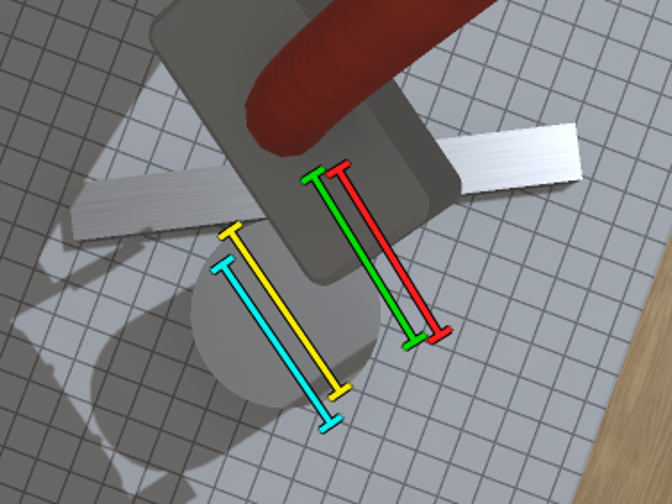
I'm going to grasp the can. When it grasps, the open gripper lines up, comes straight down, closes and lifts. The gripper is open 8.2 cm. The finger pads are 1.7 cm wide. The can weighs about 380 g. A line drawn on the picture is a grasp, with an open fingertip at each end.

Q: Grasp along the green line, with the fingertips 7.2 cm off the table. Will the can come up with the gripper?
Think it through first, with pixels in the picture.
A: Open fingertips: (313, 175) and (414, 341)
Way in: clear.
The fingers overlap it by 3.8 cm from their tips.
They meet a corner or a slope.
That's too steep for friction to hold.
Answer: No.
